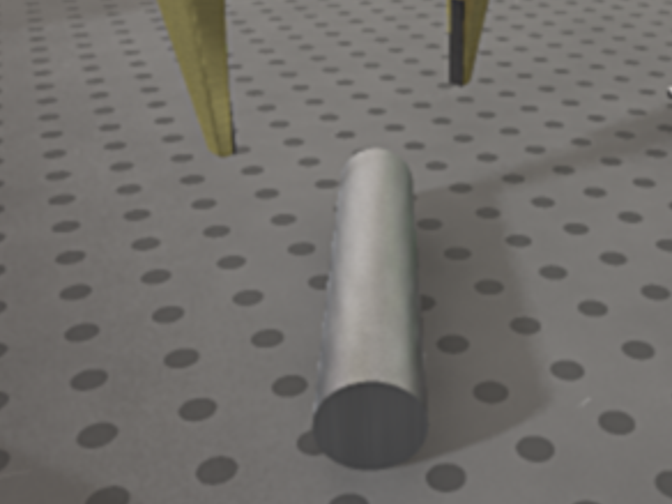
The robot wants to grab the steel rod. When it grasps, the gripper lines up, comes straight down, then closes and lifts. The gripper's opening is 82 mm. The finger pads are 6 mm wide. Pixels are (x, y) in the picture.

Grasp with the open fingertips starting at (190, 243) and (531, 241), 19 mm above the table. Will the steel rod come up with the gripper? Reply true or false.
false
